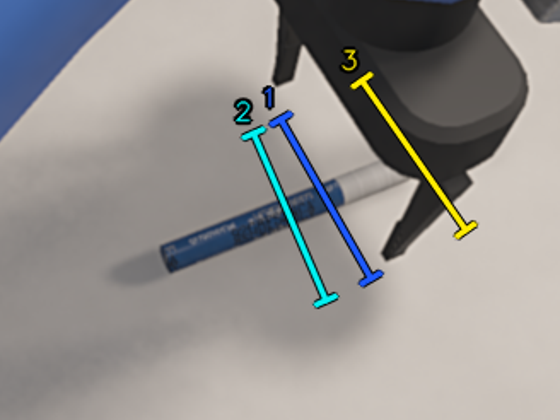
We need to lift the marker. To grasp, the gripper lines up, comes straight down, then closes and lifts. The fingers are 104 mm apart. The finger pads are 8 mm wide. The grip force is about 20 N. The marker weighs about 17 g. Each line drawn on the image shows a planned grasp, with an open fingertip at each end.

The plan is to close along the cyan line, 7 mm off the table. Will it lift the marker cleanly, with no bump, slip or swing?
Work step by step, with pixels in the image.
Open fingertips: (253, 133) and (325, 300)
Way in: clear.
The fingers overlap it by 9 mm from their tips.
Width at the pads: 16 mm
Once gripped, the pads press on it about 5° from head-on.
Weight: about 17 g
Center of mass: (287, 212), 0 mm horizontally from the middle of where it's gripped
The pads can hold that.
Answer: Yes
